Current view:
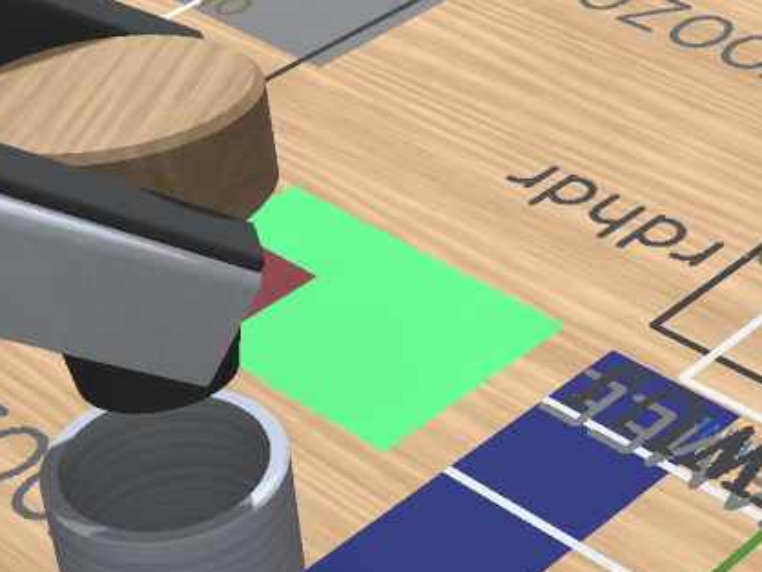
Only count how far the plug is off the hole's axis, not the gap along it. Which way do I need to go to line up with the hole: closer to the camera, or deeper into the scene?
Closer to the camera.
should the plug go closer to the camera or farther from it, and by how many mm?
closer to the camera, 5.0 mm
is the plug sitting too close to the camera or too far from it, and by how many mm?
too far from the camera, 5.0 mm
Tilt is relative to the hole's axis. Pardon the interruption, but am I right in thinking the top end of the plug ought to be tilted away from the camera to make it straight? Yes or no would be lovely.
No
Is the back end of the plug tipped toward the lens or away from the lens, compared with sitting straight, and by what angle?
Away from the lens, 8°
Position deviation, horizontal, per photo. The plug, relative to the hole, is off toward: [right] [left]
Right
